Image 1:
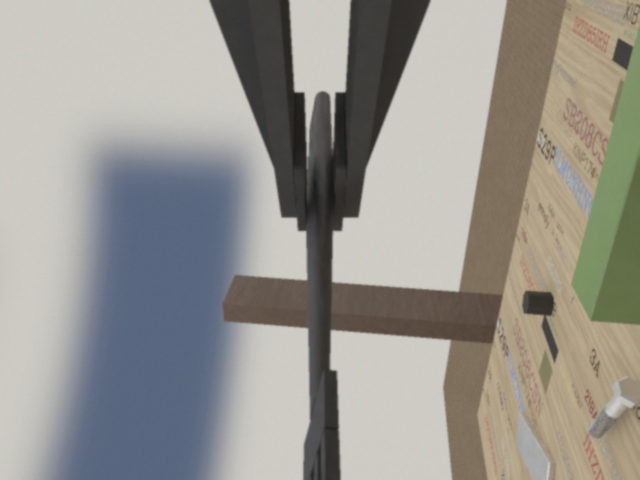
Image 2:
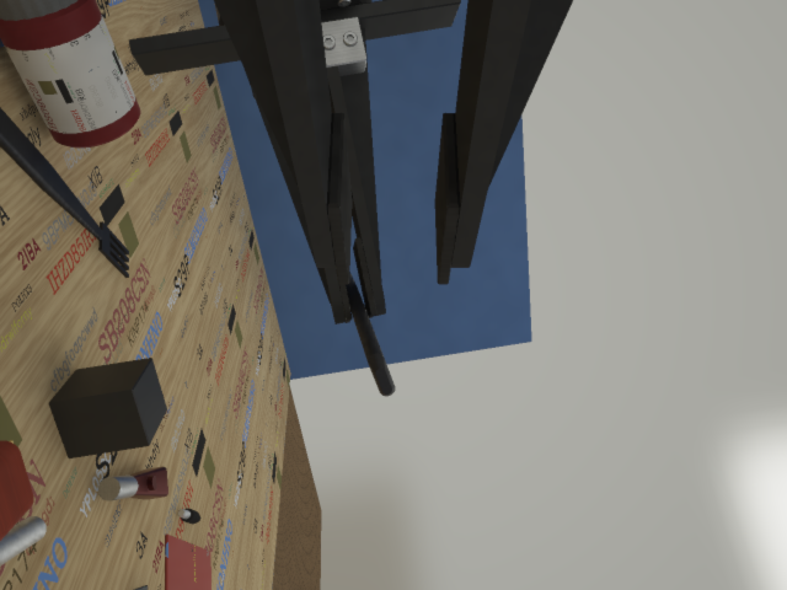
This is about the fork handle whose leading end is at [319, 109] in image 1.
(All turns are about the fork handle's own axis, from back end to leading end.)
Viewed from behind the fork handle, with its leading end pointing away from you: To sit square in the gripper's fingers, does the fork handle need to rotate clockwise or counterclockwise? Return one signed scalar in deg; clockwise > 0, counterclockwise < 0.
-10
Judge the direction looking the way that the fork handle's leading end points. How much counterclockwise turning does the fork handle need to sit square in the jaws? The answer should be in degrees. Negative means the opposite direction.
10
